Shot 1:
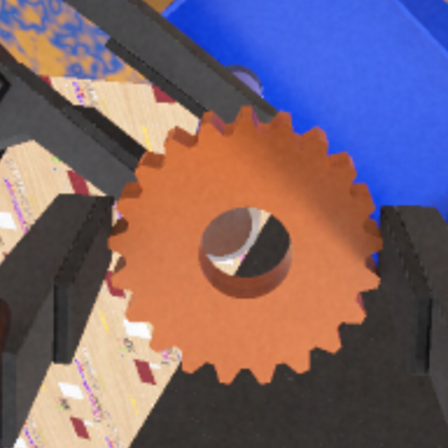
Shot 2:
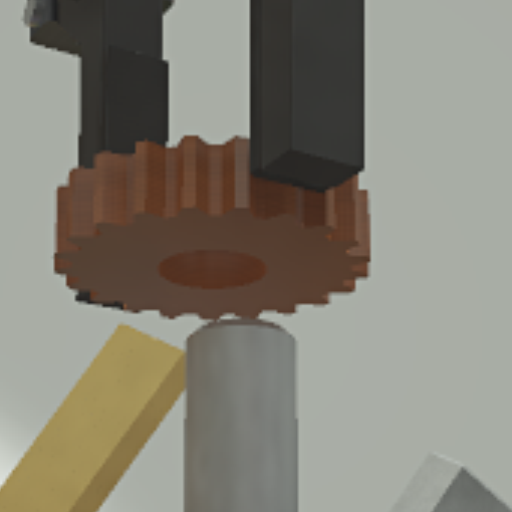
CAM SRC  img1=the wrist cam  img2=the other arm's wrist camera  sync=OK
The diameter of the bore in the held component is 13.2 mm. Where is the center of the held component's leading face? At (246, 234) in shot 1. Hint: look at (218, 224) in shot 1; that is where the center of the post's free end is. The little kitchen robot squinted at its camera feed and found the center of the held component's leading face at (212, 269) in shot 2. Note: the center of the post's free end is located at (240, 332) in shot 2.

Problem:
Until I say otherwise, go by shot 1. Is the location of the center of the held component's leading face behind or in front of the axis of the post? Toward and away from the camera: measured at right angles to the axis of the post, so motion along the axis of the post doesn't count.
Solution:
in front
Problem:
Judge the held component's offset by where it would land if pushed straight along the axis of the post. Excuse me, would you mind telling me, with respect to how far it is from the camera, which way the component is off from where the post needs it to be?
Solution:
Too near the camera
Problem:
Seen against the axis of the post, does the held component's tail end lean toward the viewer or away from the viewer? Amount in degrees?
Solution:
0°
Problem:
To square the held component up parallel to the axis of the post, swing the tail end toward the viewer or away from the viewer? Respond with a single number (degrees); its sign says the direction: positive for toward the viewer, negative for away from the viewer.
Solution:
0
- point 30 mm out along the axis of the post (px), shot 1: (210, 295)
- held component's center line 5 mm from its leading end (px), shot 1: (245, 245)
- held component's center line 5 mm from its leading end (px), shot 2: (212, 231)
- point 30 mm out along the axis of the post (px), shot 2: (240, 101)
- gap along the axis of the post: 8.9 mm
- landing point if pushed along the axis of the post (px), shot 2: (211, 340)
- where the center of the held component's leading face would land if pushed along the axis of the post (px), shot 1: (247, 216)
